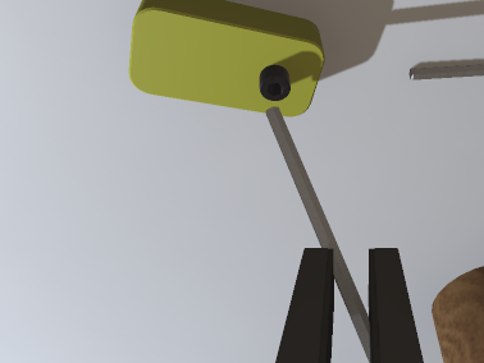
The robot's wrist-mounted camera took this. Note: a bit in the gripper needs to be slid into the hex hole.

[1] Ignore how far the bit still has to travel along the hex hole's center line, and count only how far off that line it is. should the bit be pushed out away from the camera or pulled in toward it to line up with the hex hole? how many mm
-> pulled in toward the camera, 4.8 mm

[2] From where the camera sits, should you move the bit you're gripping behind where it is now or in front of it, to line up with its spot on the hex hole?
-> In front

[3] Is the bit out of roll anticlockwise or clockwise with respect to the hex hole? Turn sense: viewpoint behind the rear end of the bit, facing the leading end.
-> Anticlockwise

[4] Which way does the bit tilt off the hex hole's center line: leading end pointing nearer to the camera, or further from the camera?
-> Nearer

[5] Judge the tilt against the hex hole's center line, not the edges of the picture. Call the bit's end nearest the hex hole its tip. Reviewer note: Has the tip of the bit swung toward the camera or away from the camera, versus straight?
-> The tip has swung 27.2° toward the camera.

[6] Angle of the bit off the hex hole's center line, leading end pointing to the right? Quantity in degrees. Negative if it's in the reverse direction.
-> -18.0

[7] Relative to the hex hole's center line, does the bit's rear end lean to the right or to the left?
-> Right
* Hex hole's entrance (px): (275, 89)
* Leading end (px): (271, 109)
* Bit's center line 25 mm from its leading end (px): (308, 197)
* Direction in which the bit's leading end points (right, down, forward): [-0.41, -0.84, 0.35]
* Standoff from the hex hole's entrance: 2.1 mm
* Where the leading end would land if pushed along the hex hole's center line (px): (271, 105)
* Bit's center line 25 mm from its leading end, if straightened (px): (274, 177)
